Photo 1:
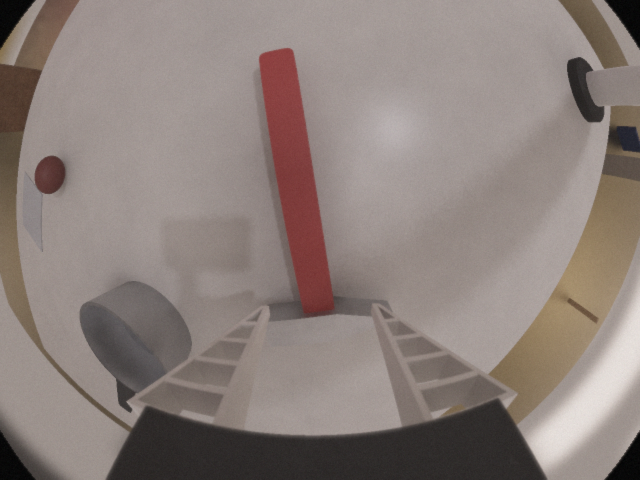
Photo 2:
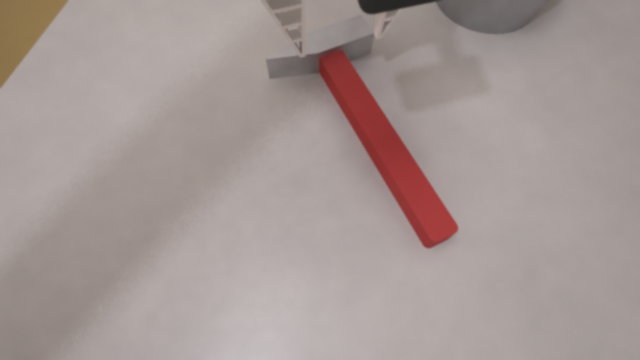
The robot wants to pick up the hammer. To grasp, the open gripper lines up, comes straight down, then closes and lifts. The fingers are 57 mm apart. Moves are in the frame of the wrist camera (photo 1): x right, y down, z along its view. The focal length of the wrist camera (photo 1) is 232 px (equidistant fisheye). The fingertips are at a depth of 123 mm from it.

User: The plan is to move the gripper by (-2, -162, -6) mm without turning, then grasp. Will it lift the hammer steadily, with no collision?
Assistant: No.

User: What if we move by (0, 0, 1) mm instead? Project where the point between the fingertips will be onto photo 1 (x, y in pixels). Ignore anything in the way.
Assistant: (320, 309)

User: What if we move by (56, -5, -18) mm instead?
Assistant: (430, 307)

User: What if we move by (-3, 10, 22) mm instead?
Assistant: (315, 315)
